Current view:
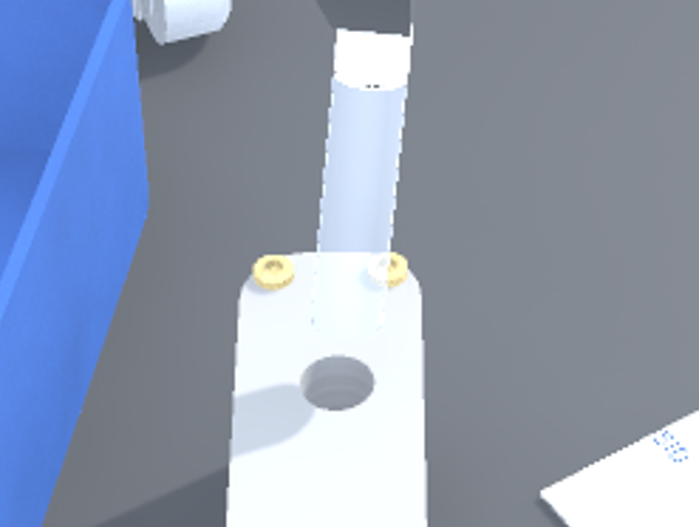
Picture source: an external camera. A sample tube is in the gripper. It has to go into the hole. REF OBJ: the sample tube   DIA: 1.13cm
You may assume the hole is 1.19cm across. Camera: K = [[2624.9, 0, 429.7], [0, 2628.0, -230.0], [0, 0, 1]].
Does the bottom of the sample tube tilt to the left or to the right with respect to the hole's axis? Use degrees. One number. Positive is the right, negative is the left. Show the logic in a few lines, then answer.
Bottom at [346, 326]
30 mm back along its center line: [363, 148]
If it were straight, that would be at [340, 180]
The difference has a component of 24.3 px to the right
At about 6.6 px/mm, that's 24.3 / 6.6 = 3.7 mm
Its back end leans asin(3.7 / 30) = 7° that way, so its bottom points to the left
Answer: -7
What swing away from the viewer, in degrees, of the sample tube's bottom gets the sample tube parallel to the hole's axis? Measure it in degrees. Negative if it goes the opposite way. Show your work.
If it were straight, the sample tube would be seen about 46° from end-on
It's seen about 63° from end-on
Its back end leans 63 - 46 = 17° away from the viewer, so its bottom points toward the viewer
Answer: +17
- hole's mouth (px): [337, 382]
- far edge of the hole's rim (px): [336, 355]
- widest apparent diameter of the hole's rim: 75 px
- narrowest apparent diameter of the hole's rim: 54 px
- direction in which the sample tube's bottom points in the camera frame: [-0.10, 0.96, 0.26]
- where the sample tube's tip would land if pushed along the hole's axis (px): [348, 378]
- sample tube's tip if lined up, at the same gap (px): [335, 330]
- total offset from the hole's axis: 1.9 mm
